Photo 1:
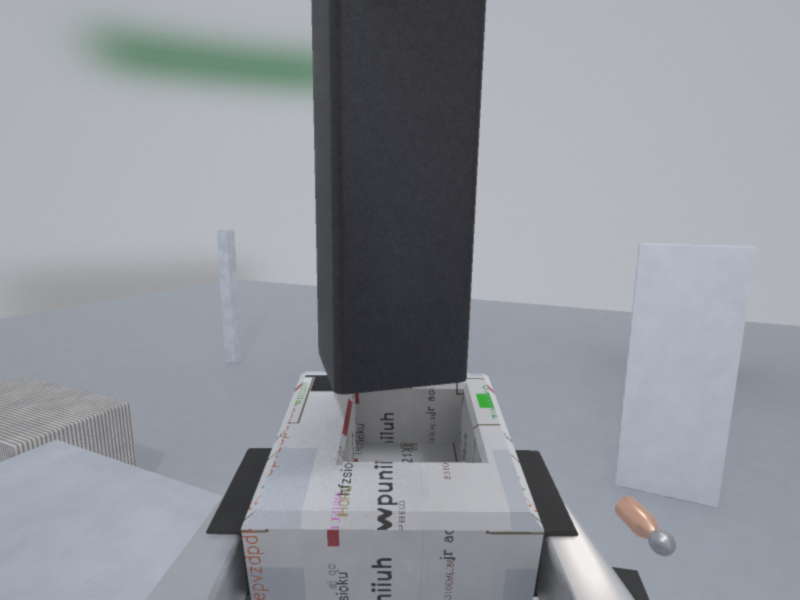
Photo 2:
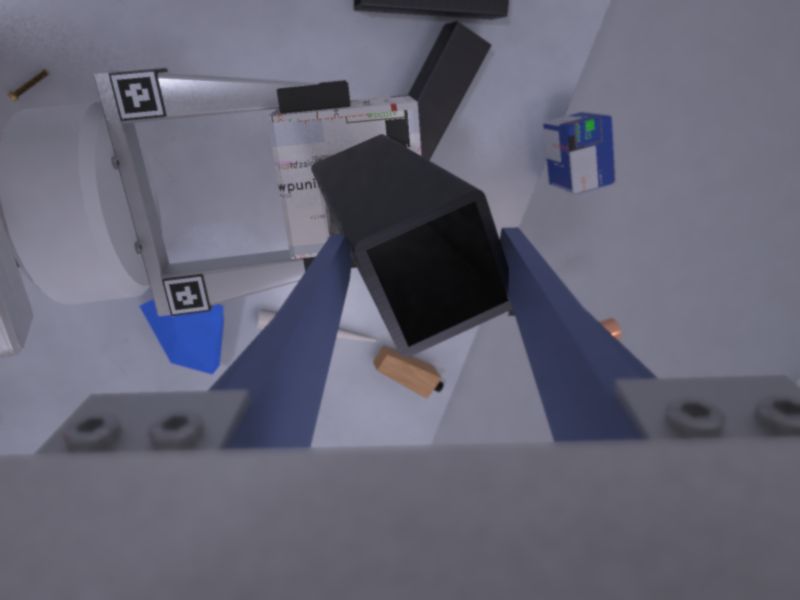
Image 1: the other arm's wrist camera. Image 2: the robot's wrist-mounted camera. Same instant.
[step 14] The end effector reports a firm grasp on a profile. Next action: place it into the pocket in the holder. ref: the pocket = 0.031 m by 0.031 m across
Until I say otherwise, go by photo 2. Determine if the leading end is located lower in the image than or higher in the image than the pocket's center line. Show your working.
Leading end at [363, 186], pocket at [362, 194]
Gap along the axis ≈ 14.6 mm
Pushed straight in, it lands at [362, 179]
Its miss has a component of 15.4 px up in the image
Scale that way ≈ 2.52 px/mm
Offset = 15.4 / 2.52 = 6.1 mm
Final answer: higher
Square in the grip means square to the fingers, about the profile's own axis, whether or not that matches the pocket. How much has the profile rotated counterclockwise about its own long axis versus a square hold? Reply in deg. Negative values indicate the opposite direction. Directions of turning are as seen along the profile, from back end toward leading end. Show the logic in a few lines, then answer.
Across its leading end, its midline runs from [326, 203] to [399, 170]
Square in the fingers, that would run from [322, 190] to [402, 183]
So it's rolled about 19° counterclockwise
Final answer: 19
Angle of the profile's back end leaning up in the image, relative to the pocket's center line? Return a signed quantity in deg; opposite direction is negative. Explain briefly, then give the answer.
Leading end at [363, 186]
50 mm back along its center line: [391, 219]
If it were straight, that would be at [366, 221]
The difference has a component of 1.3 px up in the image
At about 3.32 px/mm, that's 1.3 / 3.32 = 0.4 mm
Its back end leans asin(0.4 / 50) = 0° that way
Final answer: 0
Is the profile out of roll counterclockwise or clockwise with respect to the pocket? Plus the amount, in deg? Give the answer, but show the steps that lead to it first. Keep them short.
Across its leading end, its midline runs from [326, 203] to [399, 170]
Matched to the pocket, that would run from [322, 192] to [402, 181]
So it's rolled about 16° counterclockwise
Final answer: counterclockwise, 16°
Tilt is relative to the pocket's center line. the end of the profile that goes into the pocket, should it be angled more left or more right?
right
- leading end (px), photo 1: [387, 364]
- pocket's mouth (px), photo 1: [410, 417]
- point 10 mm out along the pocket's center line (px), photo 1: [411, 382]
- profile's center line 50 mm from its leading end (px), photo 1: [389, 148]
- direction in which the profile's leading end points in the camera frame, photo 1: [-0.02, 0.98, 0.21]
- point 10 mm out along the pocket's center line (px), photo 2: [363, 200]
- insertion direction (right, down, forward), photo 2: [-0.08, -0.38, 0.92]
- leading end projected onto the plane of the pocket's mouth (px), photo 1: [386, 415]
